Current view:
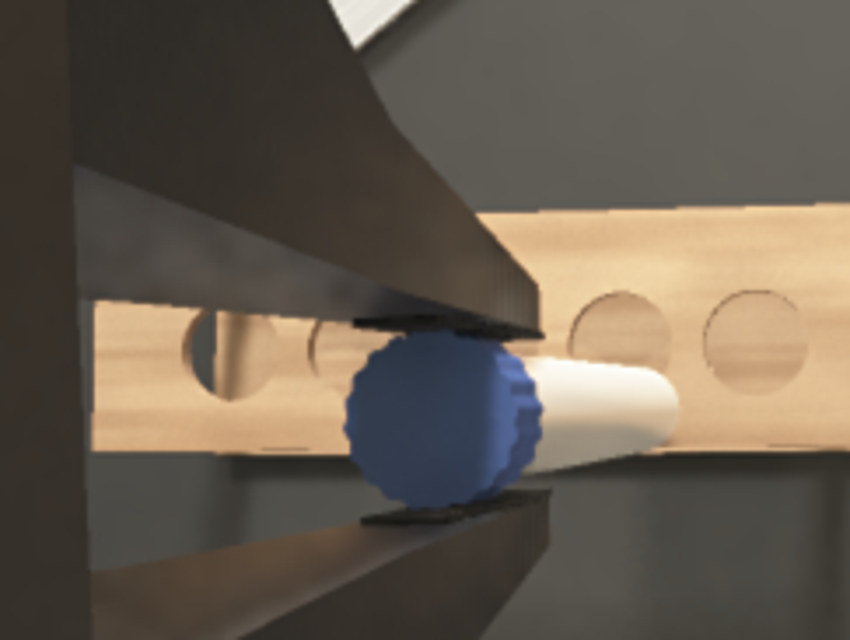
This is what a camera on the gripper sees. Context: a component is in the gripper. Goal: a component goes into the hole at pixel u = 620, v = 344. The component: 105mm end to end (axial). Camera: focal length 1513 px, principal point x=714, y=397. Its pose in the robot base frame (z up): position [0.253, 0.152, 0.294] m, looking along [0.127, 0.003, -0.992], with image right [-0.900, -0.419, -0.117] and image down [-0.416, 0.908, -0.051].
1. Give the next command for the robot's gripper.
Tilt the component's back end 2.9° toward the top of the picture, pivoting on its tip. Move the component 4.0 mm left and 11.0 mm toward the top of the picture. Then slide it straight in.
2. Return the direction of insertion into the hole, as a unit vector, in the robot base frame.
[0.00, 0.00, -1.00]
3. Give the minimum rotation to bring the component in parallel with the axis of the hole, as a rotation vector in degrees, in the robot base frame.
[3, 0, 0]
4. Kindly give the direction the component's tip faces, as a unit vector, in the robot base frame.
[0.01, -0.05, -1.00]
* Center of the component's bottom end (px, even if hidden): x=639, y=410
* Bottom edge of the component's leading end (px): x=639, y=447
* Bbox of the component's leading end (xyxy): [602, 372, 676, 447]
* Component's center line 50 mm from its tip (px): x=567, y=413
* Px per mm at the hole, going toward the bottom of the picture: 6.1
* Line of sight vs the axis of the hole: 11.4°
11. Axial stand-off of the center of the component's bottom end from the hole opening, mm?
Hard to tell from nearly end-on: roughly 0 to 22 mm. A look from the side would help.
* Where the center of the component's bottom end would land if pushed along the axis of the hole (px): x=644, y=411
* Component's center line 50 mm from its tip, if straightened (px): x=574, y=393
